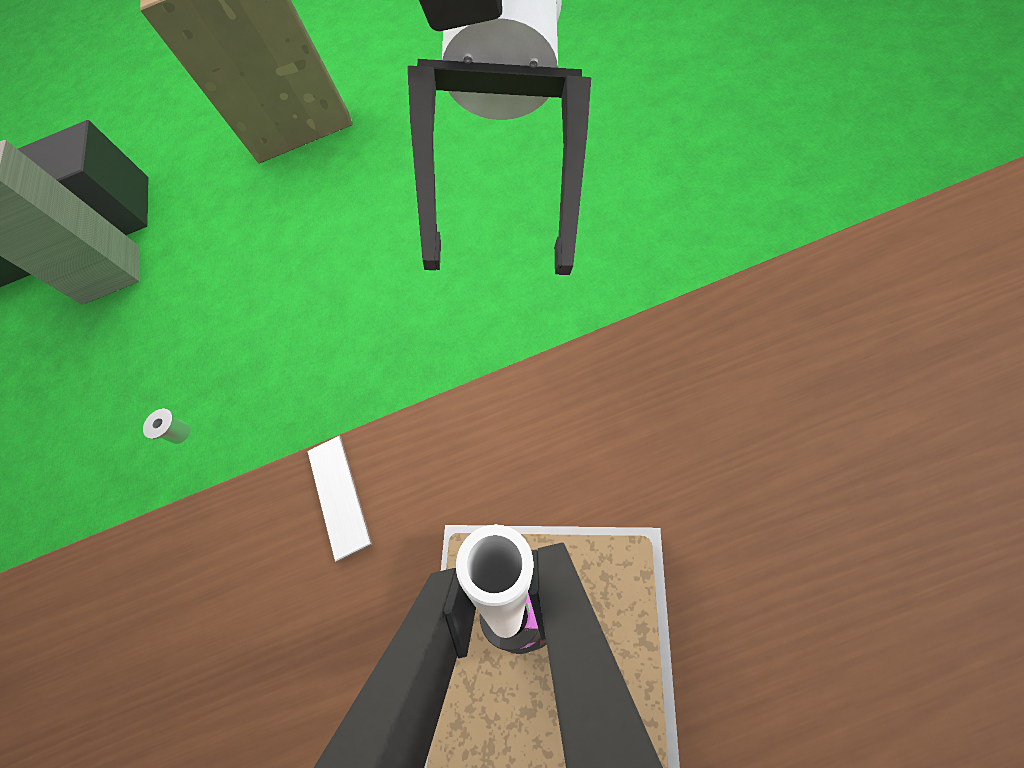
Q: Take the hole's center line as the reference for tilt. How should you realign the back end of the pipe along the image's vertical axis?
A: Tilt it down

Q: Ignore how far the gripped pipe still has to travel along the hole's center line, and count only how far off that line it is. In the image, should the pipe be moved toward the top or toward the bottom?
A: Top

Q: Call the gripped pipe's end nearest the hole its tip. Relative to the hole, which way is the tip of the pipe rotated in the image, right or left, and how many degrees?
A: Left, 10 degrees

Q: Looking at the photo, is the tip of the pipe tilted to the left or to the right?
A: To the left.
